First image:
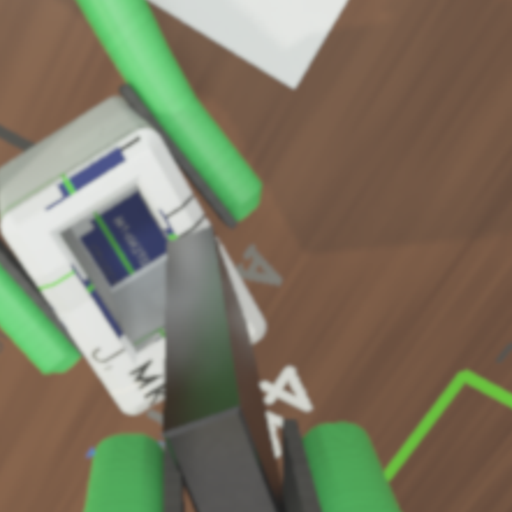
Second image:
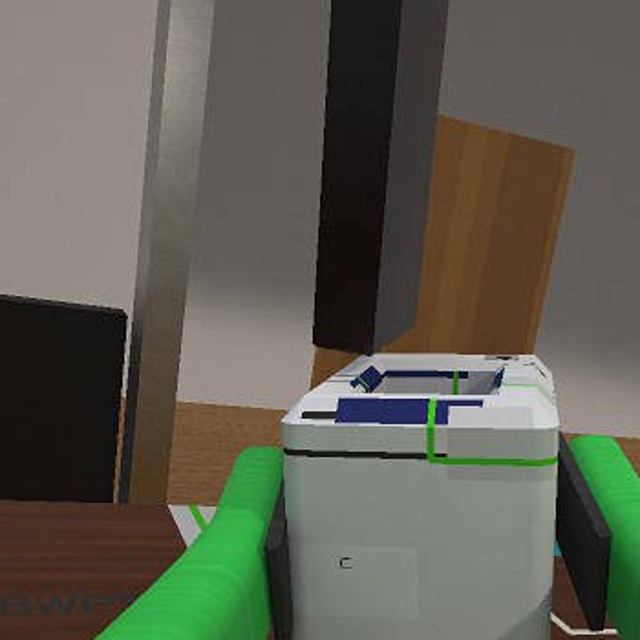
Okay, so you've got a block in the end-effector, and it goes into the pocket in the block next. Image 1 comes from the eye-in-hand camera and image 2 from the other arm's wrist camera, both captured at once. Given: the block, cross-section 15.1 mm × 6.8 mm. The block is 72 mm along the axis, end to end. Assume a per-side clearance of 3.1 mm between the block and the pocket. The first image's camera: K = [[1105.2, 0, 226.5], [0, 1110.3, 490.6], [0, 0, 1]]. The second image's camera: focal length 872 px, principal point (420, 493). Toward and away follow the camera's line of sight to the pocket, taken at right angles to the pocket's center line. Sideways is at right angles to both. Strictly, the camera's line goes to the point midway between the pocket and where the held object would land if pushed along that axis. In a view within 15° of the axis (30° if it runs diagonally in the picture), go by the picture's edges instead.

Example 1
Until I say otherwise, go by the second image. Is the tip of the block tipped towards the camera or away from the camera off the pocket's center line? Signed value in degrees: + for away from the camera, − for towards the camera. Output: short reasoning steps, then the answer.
If it were straight, the block would be seen about 84° from end-on
It's seen about 76° from end-on
Its rear end leans 84 - 76 = 8° towards the camera, so its tip points away from the camera
Final answer: 8

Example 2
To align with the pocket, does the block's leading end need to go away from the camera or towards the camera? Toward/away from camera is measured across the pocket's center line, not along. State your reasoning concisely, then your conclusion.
The second image: tip at (366, 338), pocket at (431, 375)
The first image: tip at (207, 282), pocket at (138, 273)
Let g be the gap along the axis, d the offset away from the second image's camera, and s the offset to the right in the second image
s ≈ -7.0 mm
In the second image it looks 4.1 mm out along the axis: 0.99 g + 0.15 d + 0.01 s = 4.1
In the first image it looks 5.5 mm out along the axis: 0.3 g + 0.93 d + 0.23 s = 5.5
Solving: g = 3.2 mm, d = 6.6 mm
Final answer: towards

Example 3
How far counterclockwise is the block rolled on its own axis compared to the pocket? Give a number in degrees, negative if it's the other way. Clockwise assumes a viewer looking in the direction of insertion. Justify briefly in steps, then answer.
Across its tip, its midline runs from (338, 332) to (395, 343)
Matched to the pocket, that would run from (337, 334) to (396, 342)
So it's rolled about 10° clockwise
Final answer: -10

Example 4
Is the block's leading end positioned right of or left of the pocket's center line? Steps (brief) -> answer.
Tip at (366, 338), pocket at (431, 375)
Gap along the axis ≈ 3.2 mm
Pushed straight in, it lands at (367, 366)
Its miss has a component of 63.7 px left
Scale that way ≈ 9.11 px/mm
Offset = 63.7 / 9.11 = 7.0 mm
Final answer: left
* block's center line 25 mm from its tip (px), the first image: (213, 334)
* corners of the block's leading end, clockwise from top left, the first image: (166, 241), (211, 224), (247, 323), (204, 338)
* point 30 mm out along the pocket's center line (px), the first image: (172, 343)
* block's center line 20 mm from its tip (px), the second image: (382, 147)
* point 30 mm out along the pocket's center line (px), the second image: (430, 65)
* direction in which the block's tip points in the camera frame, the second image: [-0.10, 0.91, 0.40]
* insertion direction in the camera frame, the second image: [0.00, 0.96, 0.28]
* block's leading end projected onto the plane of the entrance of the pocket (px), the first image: (203, 276)

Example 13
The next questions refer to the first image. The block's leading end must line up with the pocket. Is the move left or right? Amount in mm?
left, 7.9 mm

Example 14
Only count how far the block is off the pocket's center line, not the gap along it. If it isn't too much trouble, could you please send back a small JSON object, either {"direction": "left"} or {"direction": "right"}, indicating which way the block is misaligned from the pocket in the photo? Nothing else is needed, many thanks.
{"direction": "right"}
